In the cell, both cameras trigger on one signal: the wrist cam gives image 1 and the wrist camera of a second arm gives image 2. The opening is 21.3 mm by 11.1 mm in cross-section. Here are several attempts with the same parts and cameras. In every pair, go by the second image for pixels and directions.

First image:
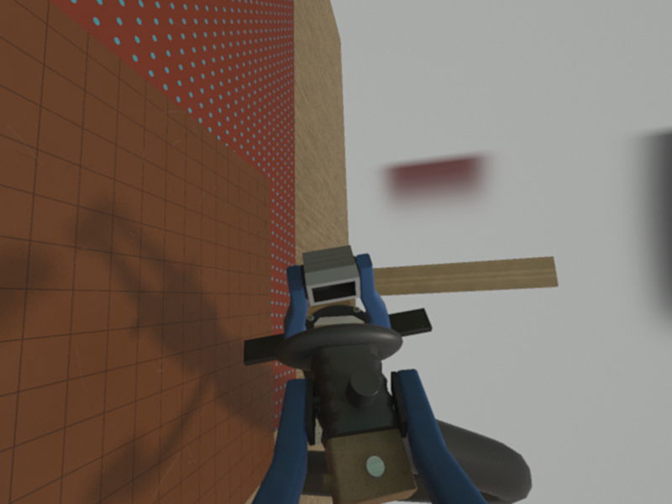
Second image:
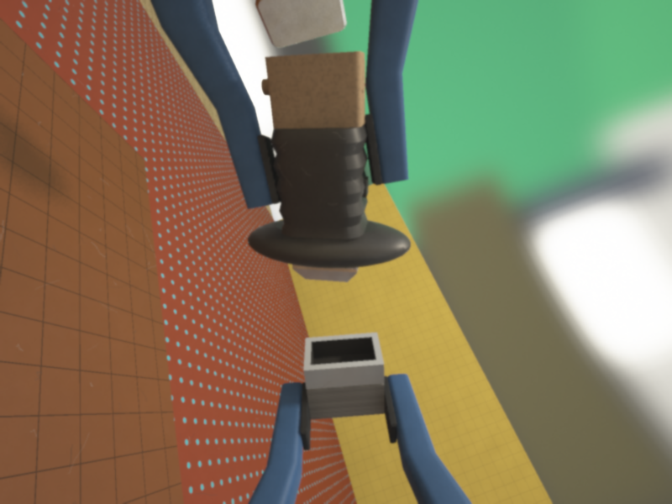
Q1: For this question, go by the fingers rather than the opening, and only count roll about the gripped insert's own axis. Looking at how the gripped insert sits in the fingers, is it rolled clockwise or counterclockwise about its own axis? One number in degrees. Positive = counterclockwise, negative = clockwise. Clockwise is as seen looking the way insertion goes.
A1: -13

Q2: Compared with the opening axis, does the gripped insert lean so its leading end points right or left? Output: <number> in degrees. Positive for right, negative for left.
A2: -2
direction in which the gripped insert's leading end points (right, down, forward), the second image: [0.04, 0.89, 0.45]

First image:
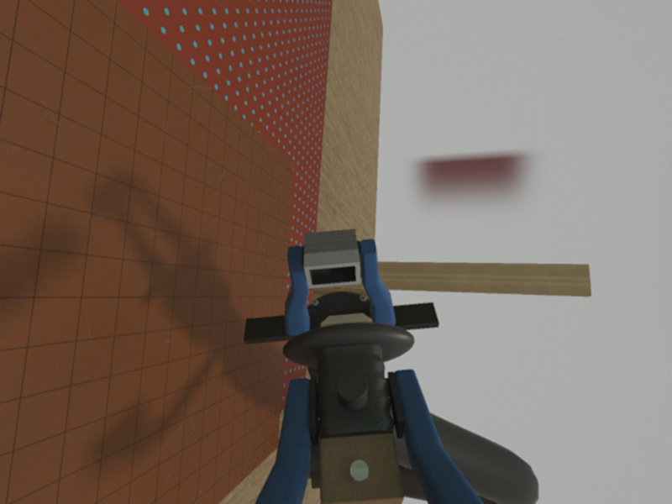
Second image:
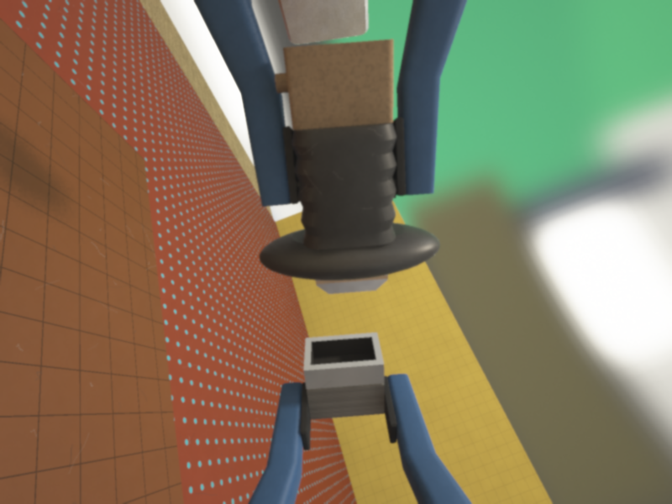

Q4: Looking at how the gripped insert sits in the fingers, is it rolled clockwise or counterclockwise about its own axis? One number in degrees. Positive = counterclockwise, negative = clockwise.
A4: 0

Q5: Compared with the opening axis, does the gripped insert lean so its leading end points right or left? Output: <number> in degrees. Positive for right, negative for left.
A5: 0
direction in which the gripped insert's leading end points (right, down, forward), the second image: [0.07, 0.89, 0.45]
